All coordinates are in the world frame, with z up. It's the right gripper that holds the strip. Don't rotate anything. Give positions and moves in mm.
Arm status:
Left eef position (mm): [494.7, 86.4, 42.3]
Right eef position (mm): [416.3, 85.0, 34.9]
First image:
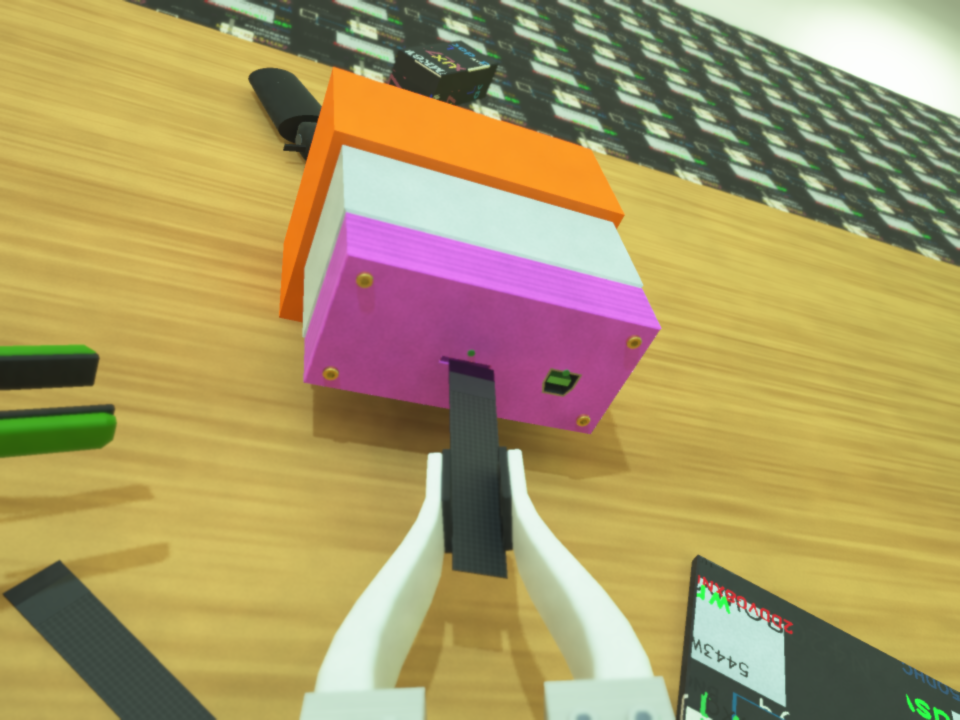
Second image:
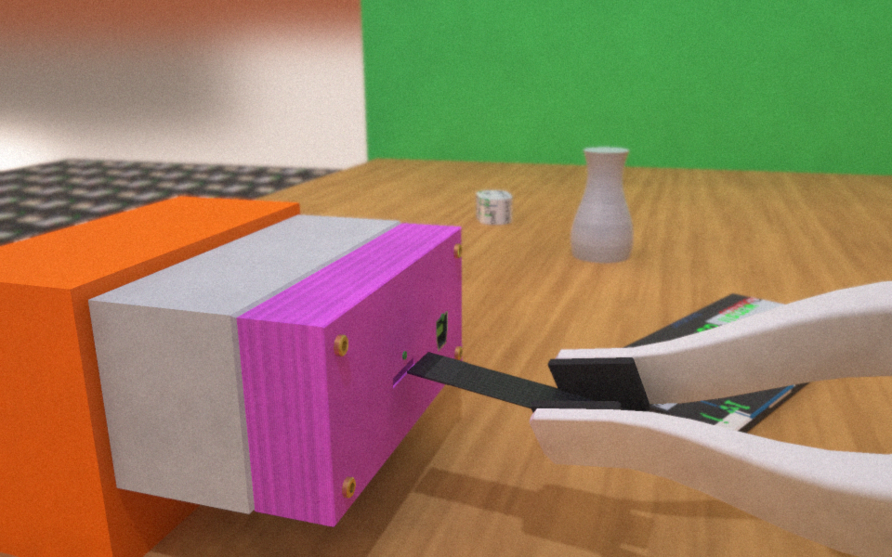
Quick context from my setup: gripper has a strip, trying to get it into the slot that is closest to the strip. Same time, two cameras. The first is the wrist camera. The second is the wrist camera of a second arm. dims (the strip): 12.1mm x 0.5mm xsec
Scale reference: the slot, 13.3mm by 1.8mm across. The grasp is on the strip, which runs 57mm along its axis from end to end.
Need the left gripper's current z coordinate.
42.3
